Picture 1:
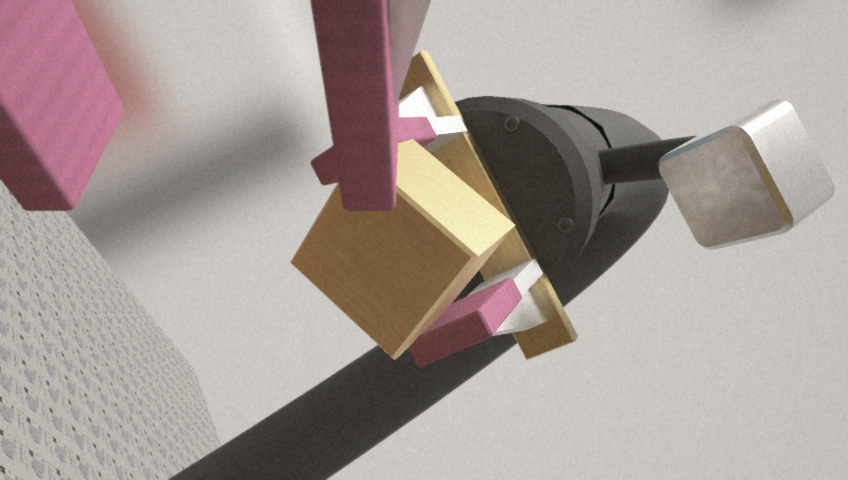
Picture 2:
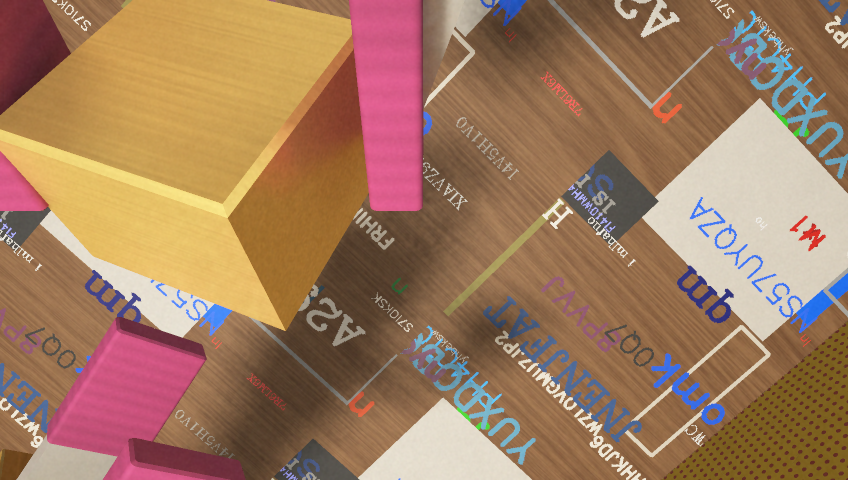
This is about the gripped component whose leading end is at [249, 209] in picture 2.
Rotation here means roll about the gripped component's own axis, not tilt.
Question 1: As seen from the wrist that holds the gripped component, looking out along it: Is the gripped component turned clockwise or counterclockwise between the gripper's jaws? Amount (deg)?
clockwise, 23°
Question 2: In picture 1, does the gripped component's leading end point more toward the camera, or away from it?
toward
